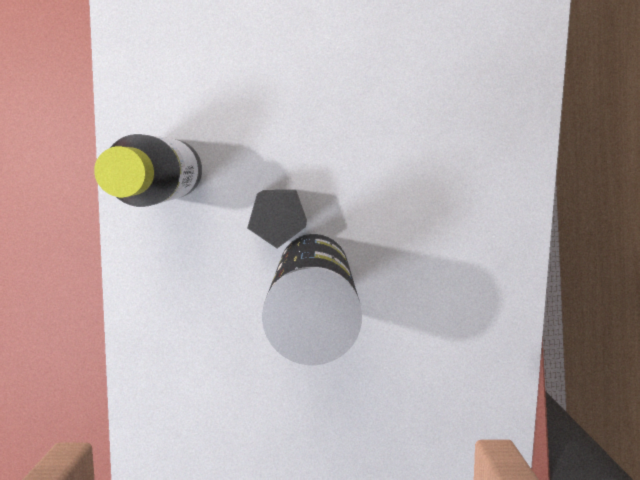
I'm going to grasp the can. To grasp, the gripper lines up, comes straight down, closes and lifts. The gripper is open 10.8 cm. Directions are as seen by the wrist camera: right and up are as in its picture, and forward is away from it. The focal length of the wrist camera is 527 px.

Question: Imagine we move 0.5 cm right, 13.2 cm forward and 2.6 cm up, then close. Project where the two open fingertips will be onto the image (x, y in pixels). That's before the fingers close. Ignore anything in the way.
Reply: (209, 313) and (411, 312)

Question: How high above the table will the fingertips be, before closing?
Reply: 13.0 cm

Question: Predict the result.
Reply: It's held firmly, and lifts cleanly.

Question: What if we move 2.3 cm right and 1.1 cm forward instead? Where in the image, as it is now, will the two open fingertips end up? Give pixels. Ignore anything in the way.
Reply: (186, 453) and (539, 451)

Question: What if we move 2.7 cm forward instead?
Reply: (128, 435) and (450, 432)

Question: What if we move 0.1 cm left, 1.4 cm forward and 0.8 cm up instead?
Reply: (111, 424) and (458, 422)
